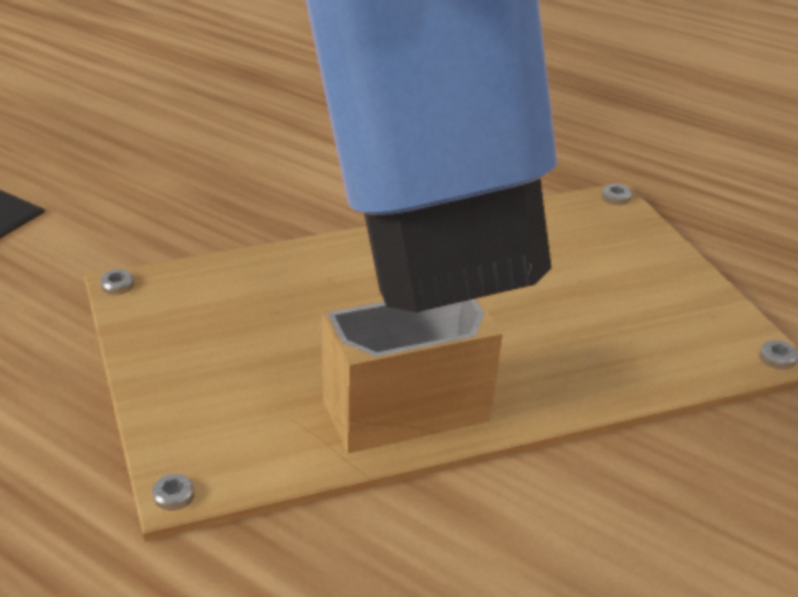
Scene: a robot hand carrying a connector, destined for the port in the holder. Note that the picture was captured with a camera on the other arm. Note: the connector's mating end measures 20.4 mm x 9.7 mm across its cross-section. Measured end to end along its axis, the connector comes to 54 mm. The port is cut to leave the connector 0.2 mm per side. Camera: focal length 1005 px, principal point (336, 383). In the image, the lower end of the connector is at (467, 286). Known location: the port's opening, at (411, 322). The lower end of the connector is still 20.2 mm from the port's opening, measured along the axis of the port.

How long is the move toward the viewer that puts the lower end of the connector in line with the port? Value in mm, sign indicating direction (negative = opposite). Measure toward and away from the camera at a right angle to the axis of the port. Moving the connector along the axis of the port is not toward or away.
-18.0
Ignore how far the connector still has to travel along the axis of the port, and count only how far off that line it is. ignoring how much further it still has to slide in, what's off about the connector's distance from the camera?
it's too close
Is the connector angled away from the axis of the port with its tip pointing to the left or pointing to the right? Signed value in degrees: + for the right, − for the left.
14
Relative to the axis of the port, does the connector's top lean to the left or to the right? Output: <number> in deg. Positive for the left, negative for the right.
14
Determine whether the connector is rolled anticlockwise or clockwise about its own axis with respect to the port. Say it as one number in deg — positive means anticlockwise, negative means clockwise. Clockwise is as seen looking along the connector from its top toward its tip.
-10
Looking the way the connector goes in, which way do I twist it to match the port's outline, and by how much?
Counterclockwise, 10°
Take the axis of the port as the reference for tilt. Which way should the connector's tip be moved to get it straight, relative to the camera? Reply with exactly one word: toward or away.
away
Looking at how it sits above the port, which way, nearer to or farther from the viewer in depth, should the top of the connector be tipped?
Toward the viewer
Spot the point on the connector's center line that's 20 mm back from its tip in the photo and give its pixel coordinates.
(440, 121)
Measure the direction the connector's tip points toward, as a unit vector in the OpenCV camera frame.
[0.20, 0.89, 0.41]
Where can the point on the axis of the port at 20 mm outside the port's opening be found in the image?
(419, 205)
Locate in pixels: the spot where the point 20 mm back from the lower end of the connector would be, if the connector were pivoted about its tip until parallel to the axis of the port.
(484, 135)
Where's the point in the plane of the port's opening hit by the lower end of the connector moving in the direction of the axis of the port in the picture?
(453, 408)
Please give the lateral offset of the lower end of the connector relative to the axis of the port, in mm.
19.3
